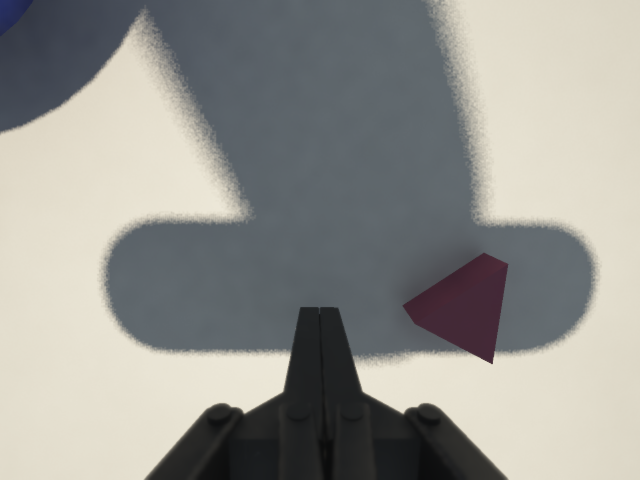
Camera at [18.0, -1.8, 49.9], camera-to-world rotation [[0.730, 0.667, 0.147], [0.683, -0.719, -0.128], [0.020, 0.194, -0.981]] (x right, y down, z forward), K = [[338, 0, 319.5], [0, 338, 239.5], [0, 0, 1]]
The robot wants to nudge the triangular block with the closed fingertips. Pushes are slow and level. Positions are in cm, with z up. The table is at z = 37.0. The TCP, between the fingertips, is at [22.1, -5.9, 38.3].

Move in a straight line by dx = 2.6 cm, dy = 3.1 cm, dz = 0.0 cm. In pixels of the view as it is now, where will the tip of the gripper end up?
[428, 319]

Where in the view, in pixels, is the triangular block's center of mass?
[461, 309]

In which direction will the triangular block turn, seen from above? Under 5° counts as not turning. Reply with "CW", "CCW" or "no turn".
no turn
